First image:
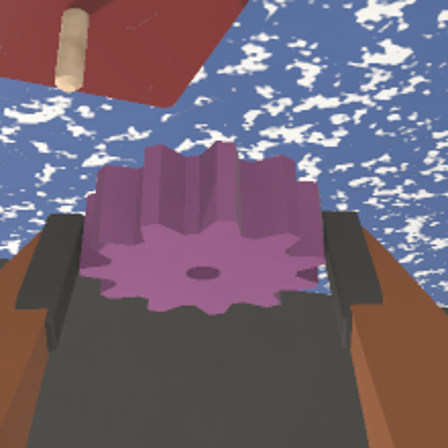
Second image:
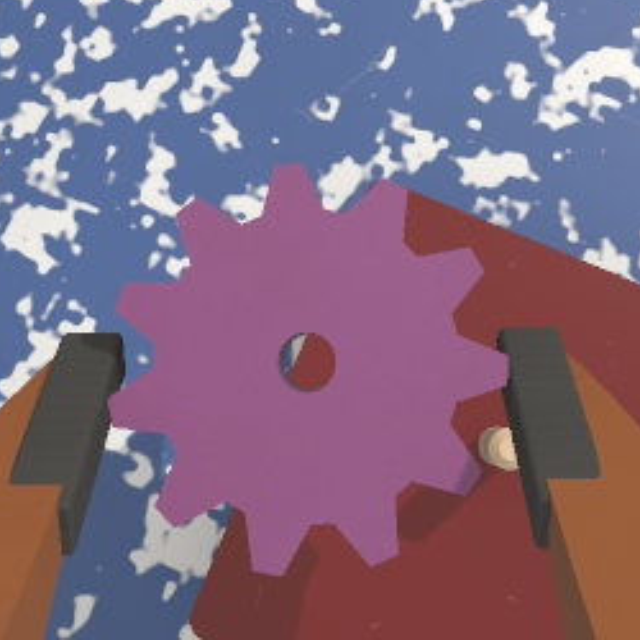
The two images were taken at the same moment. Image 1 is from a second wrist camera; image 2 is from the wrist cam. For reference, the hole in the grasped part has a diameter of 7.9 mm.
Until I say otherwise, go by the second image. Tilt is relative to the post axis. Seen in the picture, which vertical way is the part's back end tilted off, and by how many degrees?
Down, 3°
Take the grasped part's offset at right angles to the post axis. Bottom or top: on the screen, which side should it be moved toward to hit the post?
bottom
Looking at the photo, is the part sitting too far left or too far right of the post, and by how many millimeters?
Too far left, 31.8 mm
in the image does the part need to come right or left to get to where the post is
right
